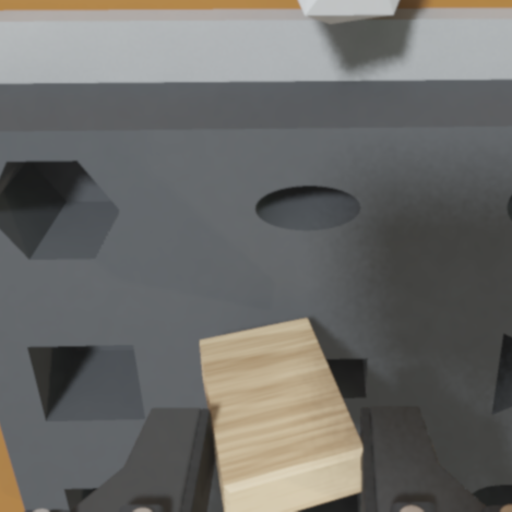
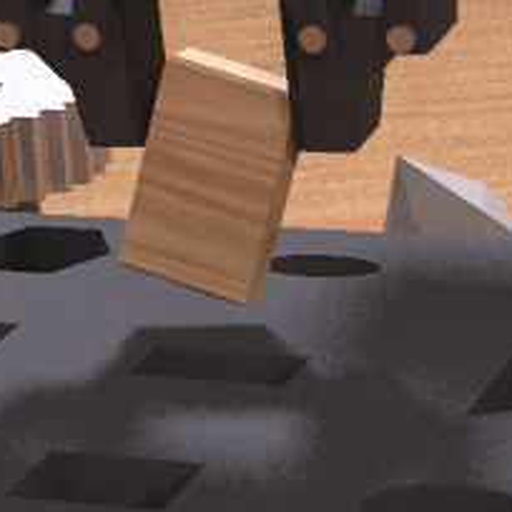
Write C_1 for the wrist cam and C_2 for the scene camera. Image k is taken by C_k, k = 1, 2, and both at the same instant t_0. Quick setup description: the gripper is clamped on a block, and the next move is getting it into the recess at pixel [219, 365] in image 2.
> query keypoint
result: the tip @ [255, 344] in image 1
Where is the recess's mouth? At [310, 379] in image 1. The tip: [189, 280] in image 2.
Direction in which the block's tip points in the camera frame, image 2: [-0.19, 0.92, 0.34]
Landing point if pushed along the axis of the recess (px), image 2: [192, 321]
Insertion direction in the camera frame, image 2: [0.11, 0.94, 0.32]
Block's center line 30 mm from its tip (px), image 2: [229, 119]
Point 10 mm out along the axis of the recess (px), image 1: [310, 414]
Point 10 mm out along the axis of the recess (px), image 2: [214, 310]
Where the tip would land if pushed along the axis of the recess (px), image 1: [257, 320]
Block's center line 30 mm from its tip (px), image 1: [285, 450]
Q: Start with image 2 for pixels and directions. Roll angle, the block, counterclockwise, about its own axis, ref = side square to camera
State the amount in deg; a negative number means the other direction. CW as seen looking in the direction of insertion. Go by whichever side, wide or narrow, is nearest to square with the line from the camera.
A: -17
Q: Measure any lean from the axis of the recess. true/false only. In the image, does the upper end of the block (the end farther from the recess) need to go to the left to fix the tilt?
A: true
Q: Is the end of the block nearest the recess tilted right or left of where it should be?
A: left
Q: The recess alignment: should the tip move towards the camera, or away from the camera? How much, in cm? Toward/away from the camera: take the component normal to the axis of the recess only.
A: Towards, 2.3 cm
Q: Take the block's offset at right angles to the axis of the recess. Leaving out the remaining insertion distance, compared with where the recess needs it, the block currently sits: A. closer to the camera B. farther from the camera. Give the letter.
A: B
